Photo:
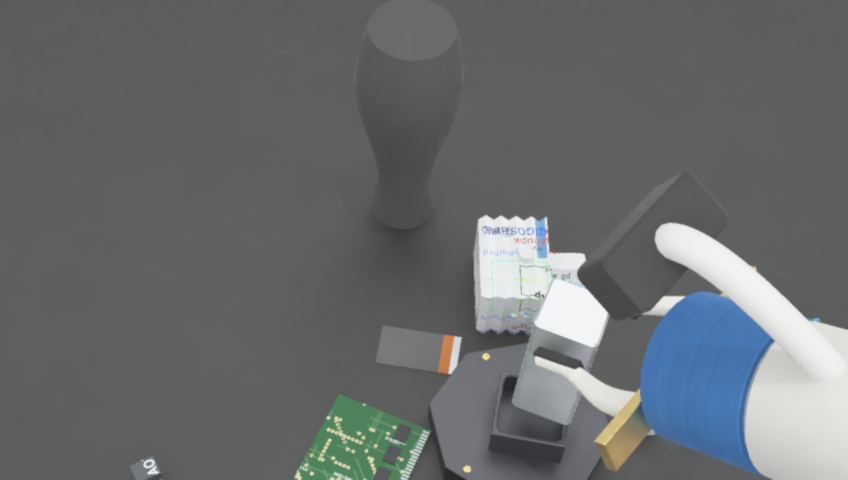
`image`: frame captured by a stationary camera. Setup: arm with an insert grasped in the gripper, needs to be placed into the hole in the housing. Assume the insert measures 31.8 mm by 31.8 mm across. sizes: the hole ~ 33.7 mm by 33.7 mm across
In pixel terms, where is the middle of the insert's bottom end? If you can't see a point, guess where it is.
(548, 392)
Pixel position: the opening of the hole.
(532, 407)
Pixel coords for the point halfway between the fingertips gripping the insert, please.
(566, 326)
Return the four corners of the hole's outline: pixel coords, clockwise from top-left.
(505, 374), (568, 385), (561, 441), (496, 430)
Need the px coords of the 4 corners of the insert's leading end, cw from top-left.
(530, 361), (583, 381), (567, 425), (512, 404)
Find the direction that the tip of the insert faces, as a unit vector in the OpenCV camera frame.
[-0.10, 0.64, 0.76]
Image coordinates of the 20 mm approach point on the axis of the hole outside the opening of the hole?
(537, 388)
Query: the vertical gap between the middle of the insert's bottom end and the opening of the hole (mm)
12.5
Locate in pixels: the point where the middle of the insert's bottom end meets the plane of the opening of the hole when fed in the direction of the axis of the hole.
(545, 404)
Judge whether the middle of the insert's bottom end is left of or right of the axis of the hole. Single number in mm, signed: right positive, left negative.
+5.9
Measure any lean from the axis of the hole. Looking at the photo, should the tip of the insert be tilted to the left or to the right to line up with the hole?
To the right.
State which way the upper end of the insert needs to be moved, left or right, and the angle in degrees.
Left, 2 degrees
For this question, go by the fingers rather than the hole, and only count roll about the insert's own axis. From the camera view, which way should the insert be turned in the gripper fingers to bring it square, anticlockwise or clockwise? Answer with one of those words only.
clockwise
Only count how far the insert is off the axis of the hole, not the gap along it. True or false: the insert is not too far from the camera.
False
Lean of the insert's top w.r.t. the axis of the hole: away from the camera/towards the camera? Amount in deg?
4 degrees away
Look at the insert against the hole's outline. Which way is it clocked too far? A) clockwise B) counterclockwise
A
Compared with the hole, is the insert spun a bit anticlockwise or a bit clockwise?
clockwise
